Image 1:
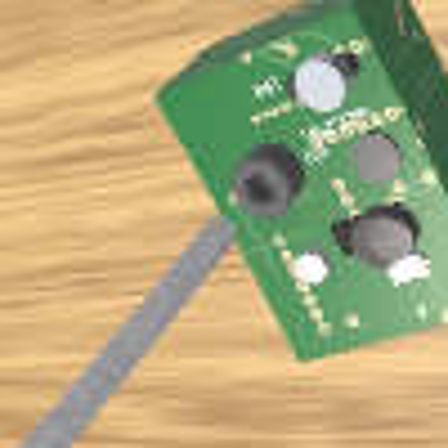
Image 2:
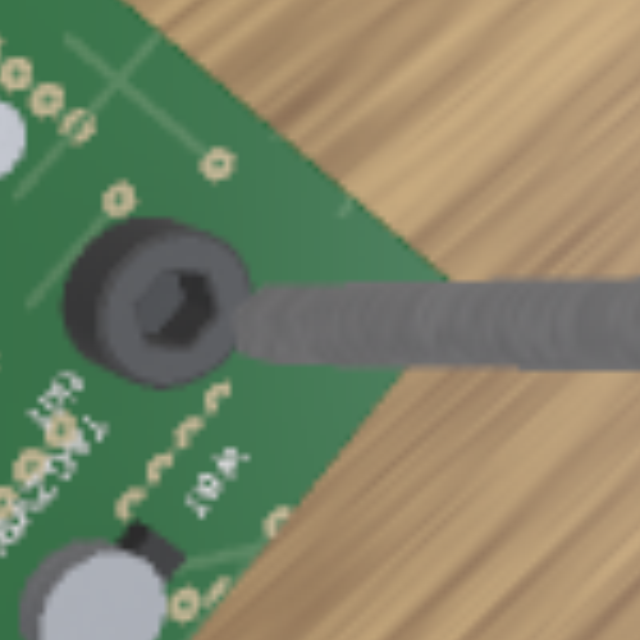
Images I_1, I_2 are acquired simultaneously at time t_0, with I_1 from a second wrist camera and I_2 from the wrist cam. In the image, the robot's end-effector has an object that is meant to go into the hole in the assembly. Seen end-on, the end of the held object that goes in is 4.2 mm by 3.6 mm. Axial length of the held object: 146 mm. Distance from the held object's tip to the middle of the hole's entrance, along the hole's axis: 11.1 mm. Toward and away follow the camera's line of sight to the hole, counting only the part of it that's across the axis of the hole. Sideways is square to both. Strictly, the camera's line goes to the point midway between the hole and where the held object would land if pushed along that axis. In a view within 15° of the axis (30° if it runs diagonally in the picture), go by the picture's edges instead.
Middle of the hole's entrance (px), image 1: (260, 190)
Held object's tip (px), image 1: (223, 228)
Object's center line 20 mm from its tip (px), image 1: (150, 319)
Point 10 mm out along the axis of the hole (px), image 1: (233, 222)
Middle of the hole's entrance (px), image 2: (177, 310)
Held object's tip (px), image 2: (266, 324)
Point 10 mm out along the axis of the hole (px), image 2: (244, 338)
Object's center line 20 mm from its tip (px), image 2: (430, 324)
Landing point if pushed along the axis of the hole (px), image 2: (191, 293)
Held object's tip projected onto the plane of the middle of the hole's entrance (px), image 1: (253, 192)
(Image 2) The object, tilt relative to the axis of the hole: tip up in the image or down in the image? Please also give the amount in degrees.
8.4 degrees down
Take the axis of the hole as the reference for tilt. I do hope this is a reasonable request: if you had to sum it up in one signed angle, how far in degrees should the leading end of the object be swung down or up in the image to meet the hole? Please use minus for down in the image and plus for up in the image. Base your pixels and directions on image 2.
+8.4°
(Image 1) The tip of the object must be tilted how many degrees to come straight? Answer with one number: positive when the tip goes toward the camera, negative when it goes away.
-8.7°
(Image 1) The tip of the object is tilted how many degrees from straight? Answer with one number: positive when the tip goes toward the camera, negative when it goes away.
+8.7°
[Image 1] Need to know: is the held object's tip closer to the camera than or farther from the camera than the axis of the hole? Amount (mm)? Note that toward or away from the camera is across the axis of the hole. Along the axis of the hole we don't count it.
1 mm farther
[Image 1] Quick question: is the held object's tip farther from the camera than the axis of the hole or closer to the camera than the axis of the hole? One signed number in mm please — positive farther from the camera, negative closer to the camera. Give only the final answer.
1
